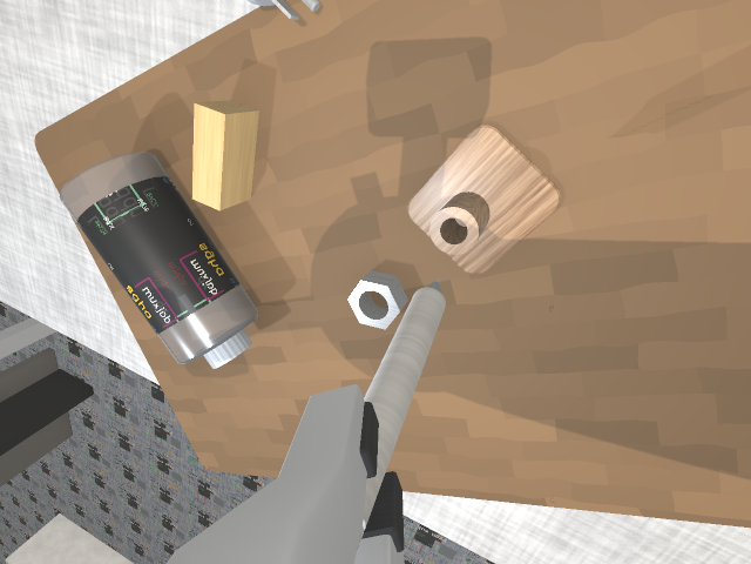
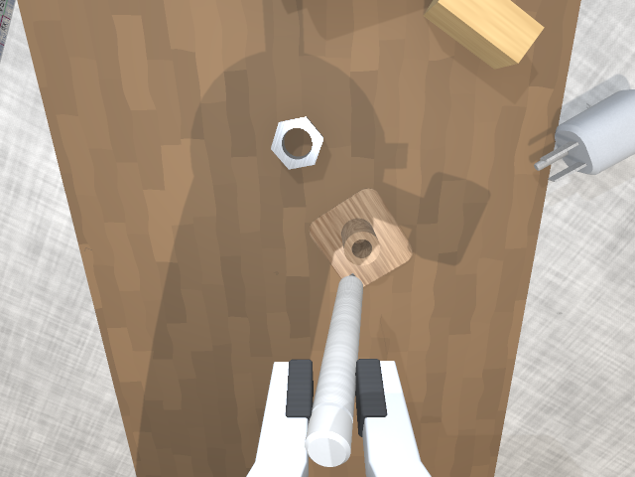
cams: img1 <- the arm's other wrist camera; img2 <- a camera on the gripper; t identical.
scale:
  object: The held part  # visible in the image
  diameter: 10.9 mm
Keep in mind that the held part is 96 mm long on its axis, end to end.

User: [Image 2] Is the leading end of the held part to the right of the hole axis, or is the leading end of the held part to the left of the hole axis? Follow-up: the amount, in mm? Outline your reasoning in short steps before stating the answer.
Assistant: Leading end at [352, 274], hole at [362, 248]
Gap along the axis ≈ 32.4 mm
Pushed straight in, it lands at [348, 249]
Its miss has a component of 13.8 px to the left
Scale that way ≈ 1.81 px/mm
Offset = 13.8 / 1.81 = 7.6 mm
Final answer: left, 7.6 mm
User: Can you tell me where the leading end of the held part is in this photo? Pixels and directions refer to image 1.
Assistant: [438, 280]
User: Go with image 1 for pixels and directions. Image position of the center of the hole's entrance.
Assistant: [453, 231]
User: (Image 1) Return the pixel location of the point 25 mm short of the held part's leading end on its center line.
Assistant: [419, 323]
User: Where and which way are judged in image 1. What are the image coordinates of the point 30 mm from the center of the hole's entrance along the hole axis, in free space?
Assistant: [433, 257]
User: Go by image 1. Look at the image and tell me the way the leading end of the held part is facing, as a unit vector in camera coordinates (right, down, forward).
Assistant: [0.33, -0.52, 0.79]
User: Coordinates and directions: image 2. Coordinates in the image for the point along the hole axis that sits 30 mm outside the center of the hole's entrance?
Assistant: [368, 271]
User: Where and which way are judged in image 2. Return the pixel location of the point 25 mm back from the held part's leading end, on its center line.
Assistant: [348, 300]
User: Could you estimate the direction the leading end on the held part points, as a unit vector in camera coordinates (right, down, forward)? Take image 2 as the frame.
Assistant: [0.15, -0.33, 0.93]
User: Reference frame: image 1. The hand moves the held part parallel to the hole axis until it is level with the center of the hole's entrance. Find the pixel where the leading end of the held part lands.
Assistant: [459, 249]
